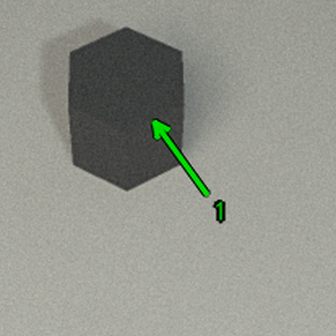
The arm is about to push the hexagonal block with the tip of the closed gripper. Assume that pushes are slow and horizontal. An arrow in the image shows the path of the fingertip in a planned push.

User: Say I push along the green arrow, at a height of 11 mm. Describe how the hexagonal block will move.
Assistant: It slides, and turns counterclockwise by about 30° (seen from above).
